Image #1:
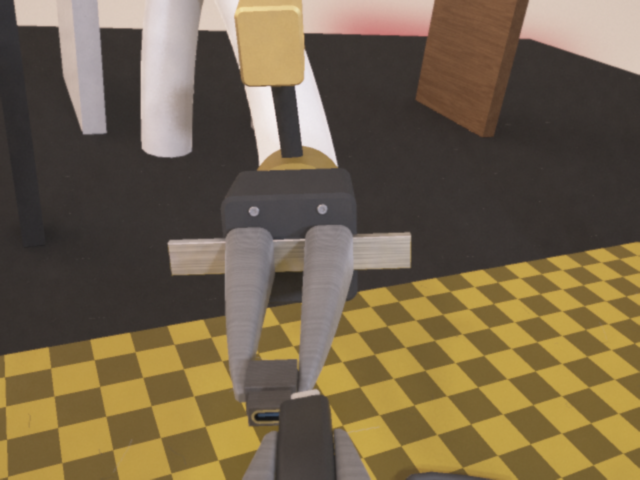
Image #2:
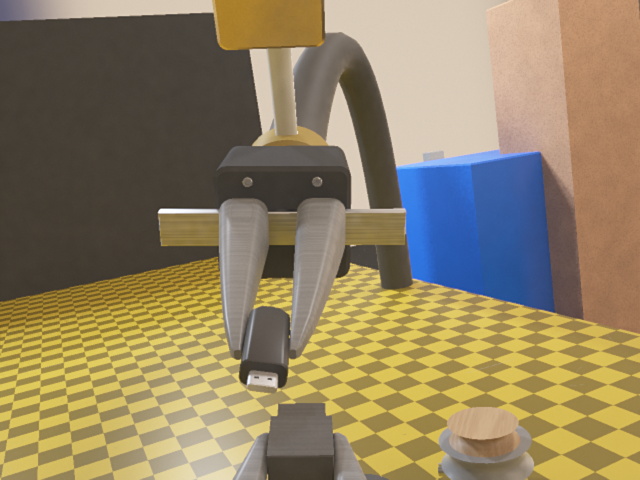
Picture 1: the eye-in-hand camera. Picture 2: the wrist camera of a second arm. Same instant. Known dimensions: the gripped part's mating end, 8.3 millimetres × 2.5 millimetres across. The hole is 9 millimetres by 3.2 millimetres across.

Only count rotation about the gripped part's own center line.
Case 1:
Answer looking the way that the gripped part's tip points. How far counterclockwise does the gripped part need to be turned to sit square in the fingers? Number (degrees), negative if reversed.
-9
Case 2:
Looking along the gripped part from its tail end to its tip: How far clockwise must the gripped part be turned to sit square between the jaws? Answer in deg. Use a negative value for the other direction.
9
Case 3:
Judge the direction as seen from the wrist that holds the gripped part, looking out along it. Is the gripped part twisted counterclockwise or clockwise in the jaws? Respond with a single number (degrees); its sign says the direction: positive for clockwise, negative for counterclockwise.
-9
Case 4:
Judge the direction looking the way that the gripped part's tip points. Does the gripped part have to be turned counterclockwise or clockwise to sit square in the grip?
Clockwise
